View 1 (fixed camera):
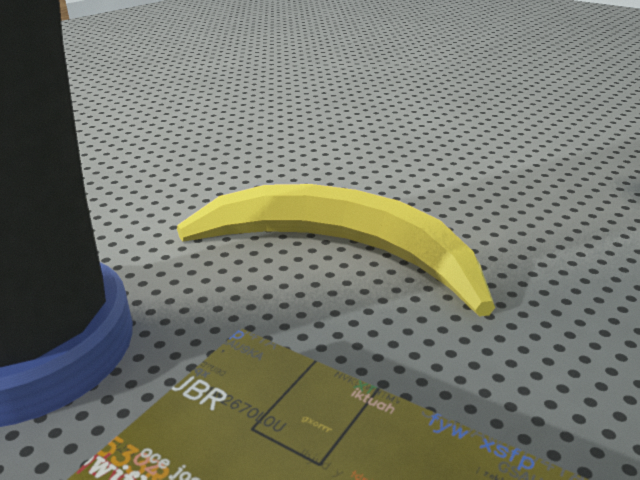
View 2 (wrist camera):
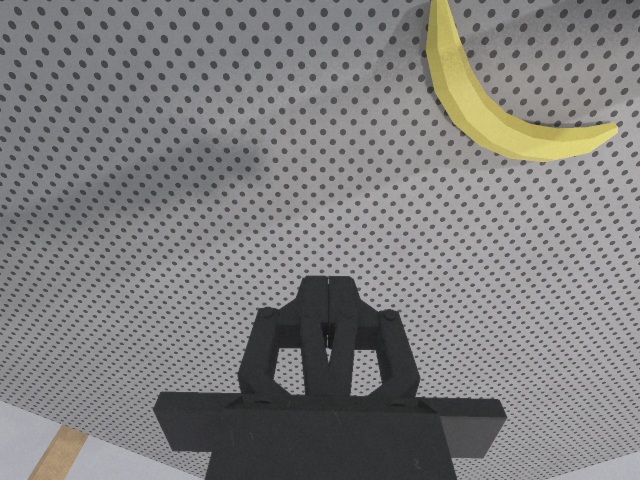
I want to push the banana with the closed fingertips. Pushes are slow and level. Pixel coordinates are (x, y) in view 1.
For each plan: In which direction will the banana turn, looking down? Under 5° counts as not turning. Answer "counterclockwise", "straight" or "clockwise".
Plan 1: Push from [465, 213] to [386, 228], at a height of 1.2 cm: clockwise
